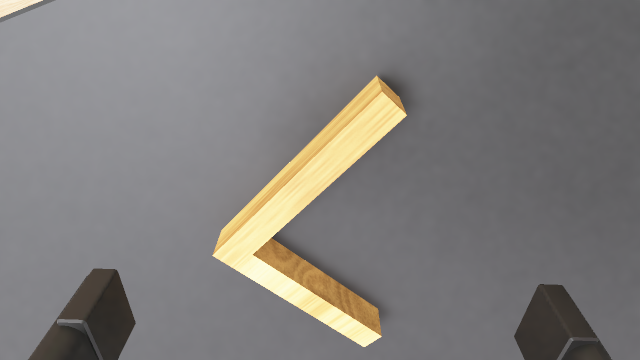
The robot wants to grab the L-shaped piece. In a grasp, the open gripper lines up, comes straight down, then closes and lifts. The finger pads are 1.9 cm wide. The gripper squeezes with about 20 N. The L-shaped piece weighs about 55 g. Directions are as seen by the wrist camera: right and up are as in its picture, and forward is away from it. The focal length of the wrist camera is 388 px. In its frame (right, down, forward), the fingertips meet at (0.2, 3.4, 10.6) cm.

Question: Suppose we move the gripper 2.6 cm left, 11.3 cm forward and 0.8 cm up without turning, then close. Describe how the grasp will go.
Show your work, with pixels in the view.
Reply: Open fingertips: (181, 222) and (373, 228)
Their height above the table: 1.9 cm
Way in: clear.
The fingers overlap it by 0.4 cm from their tips.
Width at the pads: 3.7 cm
Once gripped, the pads press on it head-on.
Weight: about 55 g
Center of mass: (306, 236), 2.9 cm horizontally from the middle of where it's gripped
The pads can hold that.
Answer: It's held firmly, and lifts cleanly.

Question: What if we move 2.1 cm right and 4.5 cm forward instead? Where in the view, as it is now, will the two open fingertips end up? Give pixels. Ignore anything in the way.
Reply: (239, 262) and (518, 272)

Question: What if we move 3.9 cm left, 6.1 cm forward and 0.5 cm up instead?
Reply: (107, 241) and (358, 250)

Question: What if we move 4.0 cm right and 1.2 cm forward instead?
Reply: (279, 285) and (634, 297)

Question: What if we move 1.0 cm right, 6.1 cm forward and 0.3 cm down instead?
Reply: (220, 261) and (471, 270)
